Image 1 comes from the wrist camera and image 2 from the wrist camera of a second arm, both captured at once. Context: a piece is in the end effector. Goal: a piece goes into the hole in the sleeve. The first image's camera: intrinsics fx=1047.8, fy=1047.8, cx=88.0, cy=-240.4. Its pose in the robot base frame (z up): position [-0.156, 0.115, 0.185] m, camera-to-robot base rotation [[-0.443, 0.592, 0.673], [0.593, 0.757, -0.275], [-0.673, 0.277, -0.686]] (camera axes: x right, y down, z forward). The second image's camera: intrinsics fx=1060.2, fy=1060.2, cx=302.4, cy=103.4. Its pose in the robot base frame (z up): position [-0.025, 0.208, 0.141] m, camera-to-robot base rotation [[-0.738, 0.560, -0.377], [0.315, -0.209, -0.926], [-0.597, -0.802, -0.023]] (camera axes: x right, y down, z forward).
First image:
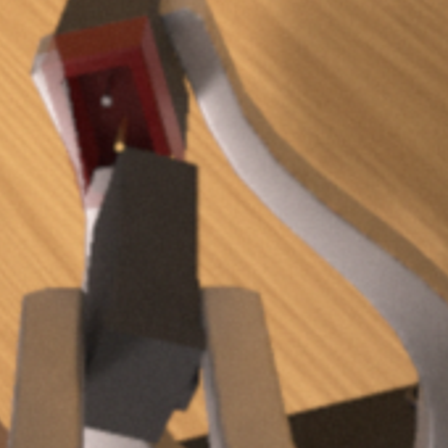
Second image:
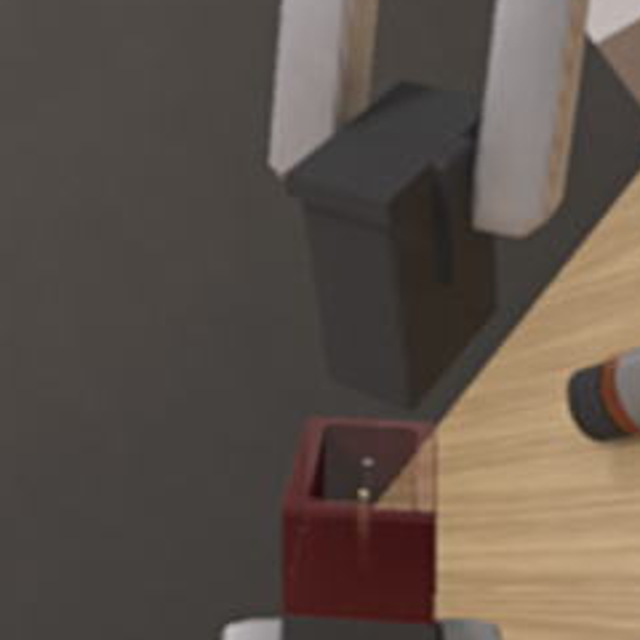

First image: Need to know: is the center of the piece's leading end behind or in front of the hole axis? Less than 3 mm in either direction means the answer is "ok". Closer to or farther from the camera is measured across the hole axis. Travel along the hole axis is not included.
ok

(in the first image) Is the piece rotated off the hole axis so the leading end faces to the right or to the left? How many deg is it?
5° left

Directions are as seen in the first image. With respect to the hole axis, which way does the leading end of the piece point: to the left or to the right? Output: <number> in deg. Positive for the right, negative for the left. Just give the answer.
-5

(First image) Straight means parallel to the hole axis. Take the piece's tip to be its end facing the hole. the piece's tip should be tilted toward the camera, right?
no

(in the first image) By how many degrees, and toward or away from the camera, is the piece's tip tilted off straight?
21 degrees, toward the camera.

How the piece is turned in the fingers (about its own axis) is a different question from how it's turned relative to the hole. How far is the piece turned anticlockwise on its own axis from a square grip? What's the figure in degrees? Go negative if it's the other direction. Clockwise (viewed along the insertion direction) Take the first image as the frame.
-14

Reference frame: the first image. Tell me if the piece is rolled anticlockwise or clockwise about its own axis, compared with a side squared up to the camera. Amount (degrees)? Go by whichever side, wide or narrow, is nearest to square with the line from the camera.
12° clockwise

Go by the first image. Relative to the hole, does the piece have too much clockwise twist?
Yes.

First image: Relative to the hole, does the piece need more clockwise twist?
No.

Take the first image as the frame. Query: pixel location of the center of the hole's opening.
(111, 130)

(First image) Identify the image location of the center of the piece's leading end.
(144, 197)

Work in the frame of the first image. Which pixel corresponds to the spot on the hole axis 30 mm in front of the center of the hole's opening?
(76, 294)

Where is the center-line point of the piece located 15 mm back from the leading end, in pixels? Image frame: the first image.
(135, 333)

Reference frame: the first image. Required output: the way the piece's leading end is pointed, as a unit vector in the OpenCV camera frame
[0.10, -0.51, 0.86]

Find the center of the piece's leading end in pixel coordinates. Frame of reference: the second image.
(415, 342)

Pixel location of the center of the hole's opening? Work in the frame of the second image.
(365, 461)

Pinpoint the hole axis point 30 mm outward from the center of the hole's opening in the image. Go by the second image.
(367, 124)

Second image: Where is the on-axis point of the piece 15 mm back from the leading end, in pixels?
(400, 192)

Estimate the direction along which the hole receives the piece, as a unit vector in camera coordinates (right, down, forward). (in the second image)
[0.00, 0.99, 0.11]

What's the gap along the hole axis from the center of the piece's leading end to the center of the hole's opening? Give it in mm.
11.8 mm

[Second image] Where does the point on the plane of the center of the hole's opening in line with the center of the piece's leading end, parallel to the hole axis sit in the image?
(414, 475)

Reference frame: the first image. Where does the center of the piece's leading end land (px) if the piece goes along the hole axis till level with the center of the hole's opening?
(151, 141)
